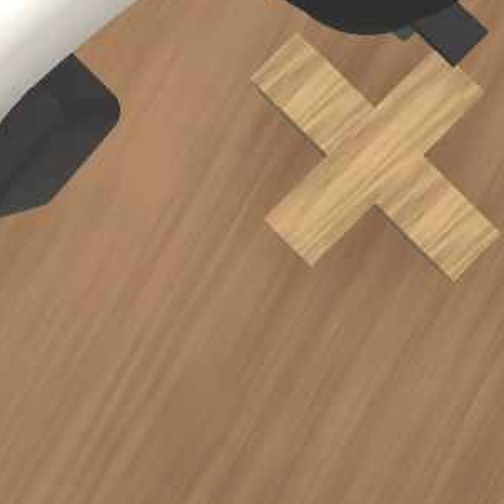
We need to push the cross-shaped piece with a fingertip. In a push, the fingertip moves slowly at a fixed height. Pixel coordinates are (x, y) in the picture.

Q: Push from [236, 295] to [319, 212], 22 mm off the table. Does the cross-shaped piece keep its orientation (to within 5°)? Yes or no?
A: Yes
